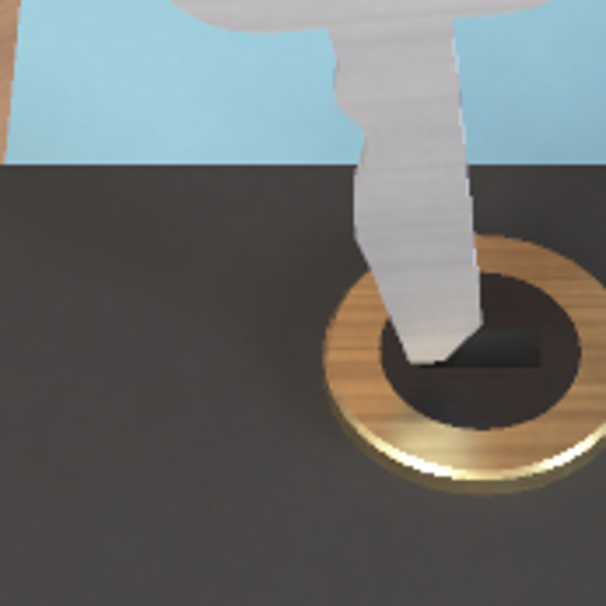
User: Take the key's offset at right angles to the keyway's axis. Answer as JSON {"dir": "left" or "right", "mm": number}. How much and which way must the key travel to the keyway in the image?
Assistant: {"dir": "right", "mm": 3}

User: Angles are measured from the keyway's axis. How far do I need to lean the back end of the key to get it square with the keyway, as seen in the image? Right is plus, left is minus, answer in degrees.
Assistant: 6°

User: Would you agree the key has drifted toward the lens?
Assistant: Yes

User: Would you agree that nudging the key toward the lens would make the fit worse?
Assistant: Yes

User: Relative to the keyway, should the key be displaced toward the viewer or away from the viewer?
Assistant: Away from the viewer

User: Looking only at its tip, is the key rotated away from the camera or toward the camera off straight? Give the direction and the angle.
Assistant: Toward the camera, 7°

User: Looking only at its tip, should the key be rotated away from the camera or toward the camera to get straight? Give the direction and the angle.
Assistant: Away from the camera, 7°
